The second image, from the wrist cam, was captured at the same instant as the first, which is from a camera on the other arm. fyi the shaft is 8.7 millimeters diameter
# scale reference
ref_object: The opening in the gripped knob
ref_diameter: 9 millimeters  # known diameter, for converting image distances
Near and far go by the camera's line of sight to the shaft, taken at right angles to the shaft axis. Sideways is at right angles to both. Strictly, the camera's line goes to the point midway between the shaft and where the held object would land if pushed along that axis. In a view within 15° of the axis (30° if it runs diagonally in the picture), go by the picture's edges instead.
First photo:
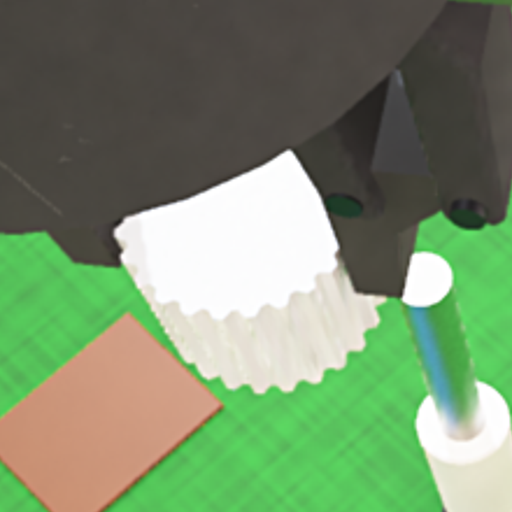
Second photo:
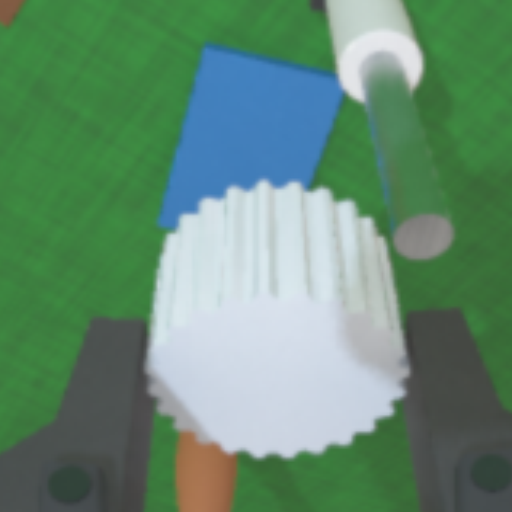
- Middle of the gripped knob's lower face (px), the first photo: [274, 293]
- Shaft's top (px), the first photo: [422, 279]
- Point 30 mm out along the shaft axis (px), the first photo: [387, 159]
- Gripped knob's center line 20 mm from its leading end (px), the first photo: [239, 216]
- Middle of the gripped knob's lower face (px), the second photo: [274, 272]
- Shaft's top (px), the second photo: [423, 237]
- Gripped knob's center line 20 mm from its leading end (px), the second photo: [277, 375]
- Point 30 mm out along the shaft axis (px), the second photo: [462, 400]
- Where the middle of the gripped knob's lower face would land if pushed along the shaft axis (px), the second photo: [274, 270]
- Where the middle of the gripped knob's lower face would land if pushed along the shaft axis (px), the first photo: [275, 295]

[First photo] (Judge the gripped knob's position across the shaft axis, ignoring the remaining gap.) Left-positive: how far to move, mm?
-21.4 mm

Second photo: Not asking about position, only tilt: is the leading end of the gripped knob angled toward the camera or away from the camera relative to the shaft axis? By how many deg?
Away, 1°
